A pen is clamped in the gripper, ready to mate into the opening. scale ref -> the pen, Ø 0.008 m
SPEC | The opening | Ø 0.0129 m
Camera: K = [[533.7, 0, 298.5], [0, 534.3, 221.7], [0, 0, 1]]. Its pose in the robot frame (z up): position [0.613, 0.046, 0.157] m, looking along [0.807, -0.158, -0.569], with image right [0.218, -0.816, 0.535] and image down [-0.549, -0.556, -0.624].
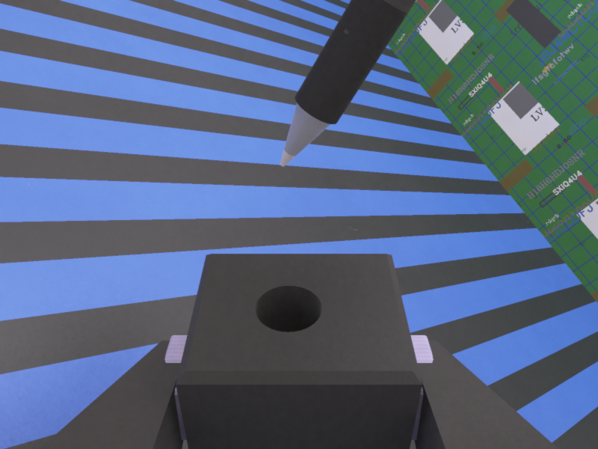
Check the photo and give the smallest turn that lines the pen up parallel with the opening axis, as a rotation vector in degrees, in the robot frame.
[-29, -5, 3]
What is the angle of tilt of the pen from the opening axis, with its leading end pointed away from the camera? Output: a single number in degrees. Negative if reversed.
+2
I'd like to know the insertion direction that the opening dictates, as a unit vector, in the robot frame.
[0.00, -0.55, -0.84]
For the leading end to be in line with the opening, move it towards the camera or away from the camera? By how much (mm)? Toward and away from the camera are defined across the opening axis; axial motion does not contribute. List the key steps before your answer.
Leading end at (282, 165), opening at (288, 307)
Gap along the axis ≈ 28.5 mm
Pushed straight in, it lands at (284, 290)
Its miss has a component of 17.4 px away from the camera
Scale that way ≈ 3.44 px/mm
Offset = 17.4 / 3.44 = 5.1 mm
=> 5.1 mm towards
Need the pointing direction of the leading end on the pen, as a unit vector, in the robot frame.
[-0.10, -0.08, -0.99]
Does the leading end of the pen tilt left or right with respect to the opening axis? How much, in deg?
29 deg left
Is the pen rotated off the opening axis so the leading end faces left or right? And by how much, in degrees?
29 deg left
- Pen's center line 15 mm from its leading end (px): (327, 92)
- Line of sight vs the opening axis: 47 deg
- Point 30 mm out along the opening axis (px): (286, 171)
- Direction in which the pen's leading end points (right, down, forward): [-0.49, 0.72, 0.50]
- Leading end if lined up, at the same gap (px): (286, 179)
